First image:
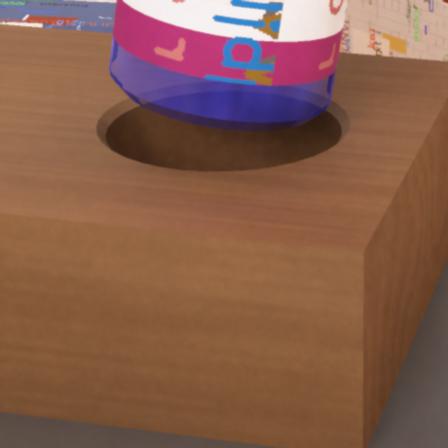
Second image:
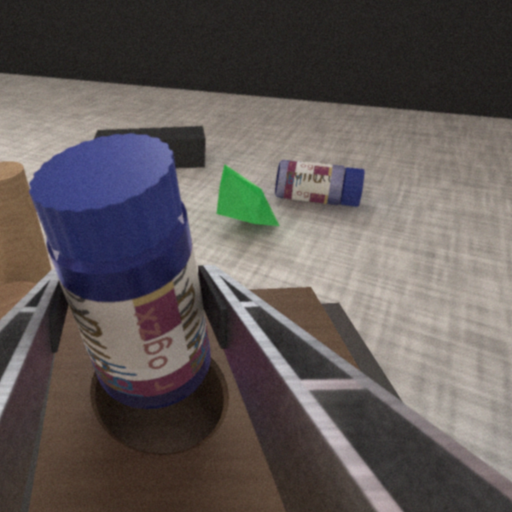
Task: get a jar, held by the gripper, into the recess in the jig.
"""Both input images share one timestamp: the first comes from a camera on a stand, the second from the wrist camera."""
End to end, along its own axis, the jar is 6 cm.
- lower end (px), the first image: (219, 96)
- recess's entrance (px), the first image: (224, 123)
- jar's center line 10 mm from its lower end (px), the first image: (228, 28)
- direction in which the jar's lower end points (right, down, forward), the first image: [-0.18, 0.91, 0.37]
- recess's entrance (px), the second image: (158, 387)
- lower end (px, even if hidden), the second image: (152, 358)
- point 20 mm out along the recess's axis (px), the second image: (155, 331)
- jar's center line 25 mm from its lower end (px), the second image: (134, 292)
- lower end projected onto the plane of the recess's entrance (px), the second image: (153, 373)
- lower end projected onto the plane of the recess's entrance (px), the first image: (220, 134)
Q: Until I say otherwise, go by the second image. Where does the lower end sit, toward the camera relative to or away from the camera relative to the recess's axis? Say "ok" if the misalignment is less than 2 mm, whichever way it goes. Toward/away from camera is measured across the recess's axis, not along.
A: away
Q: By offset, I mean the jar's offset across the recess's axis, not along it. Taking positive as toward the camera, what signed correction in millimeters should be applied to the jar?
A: +4.4 mm
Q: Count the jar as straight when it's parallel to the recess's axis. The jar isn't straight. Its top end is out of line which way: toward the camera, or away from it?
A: toward
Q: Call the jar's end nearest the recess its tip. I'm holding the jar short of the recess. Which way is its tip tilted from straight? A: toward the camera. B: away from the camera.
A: B
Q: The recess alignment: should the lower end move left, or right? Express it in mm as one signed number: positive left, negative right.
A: -1.0
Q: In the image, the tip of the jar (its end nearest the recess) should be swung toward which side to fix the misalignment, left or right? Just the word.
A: left
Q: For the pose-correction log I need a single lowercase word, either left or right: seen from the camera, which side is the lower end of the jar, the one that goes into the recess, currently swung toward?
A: right
